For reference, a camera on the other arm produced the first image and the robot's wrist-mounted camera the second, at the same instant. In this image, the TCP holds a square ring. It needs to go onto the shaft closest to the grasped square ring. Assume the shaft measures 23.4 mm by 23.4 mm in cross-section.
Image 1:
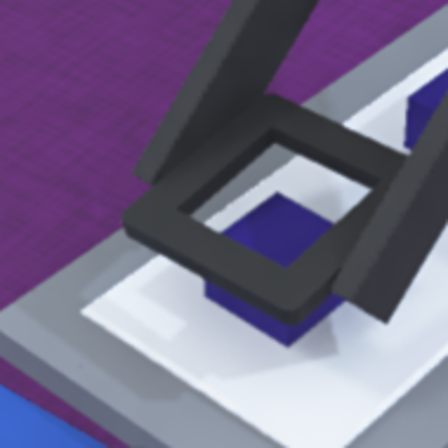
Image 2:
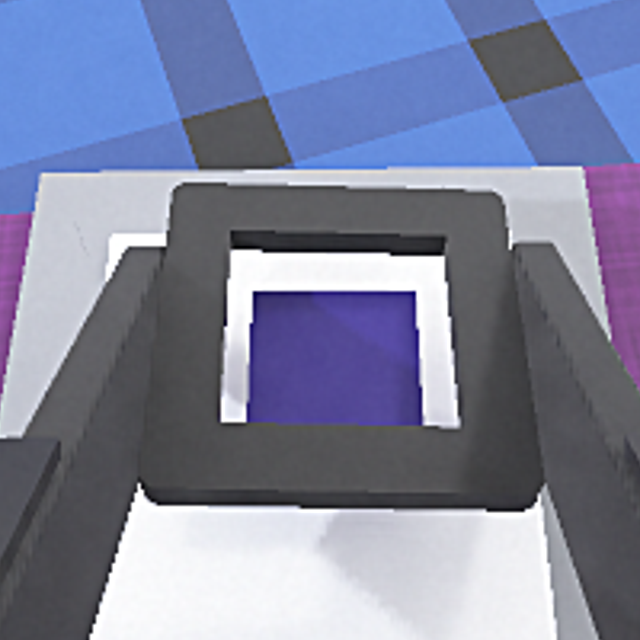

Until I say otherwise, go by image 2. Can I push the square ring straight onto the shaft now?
No. Tilt the square ring's back end 4° to the left and 7° toward the viewer, pivoting on its lower end. Then slide it straight on.
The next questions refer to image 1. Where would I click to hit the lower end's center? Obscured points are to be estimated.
[281, 211]
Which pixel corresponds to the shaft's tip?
[282, 242]
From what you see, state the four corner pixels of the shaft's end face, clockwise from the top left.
[201, 245], [277, 190], [362, 238], [288, 297]
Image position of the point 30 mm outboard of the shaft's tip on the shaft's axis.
[283, 123]
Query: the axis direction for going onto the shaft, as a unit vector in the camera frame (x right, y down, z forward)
[-0.03, 0.69, 0.72]
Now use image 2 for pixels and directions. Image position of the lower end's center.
[338, 342]
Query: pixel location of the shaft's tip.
[334, 364]
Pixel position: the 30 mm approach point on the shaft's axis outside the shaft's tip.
[332, 249]
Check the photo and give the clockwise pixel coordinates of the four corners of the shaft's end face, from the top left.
[251, 290], [416, 288], [424, 446], [245, 447]
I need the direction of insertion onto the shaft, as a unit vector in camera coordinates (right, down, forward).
[0.02, 0.56, 0.83]
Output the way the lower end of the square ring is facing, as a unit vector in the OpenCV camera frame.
[-0.04, 0.67, 0.75]
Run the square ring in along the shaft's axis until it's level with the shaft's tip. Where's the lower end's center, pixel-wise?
[339, 367]
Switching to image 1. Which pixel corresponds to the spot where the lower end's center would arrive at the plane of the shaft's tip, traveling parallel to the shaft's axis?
[281, 239]
